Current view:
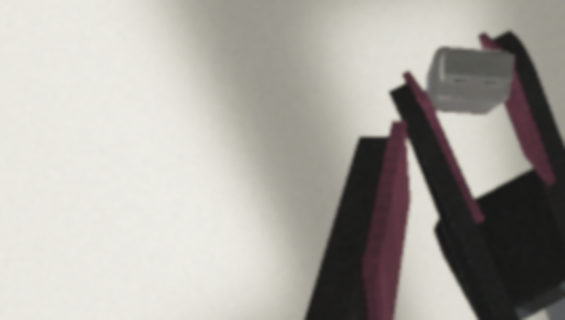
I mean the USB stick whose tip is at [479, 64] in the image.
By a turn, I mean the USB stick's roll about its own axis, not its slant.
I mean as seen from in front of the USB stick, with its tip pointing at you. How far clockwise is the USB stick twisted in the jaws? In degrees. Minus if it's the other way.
31

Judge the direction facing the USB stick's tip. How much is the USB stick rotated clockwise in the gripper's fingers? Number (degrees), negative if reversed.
31

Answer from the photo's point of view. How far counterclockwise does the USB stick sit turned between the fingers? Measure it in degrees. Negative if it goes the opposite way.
-31

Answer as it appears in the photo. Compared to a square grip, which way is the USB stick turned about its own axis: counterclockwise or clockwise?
Clockwise
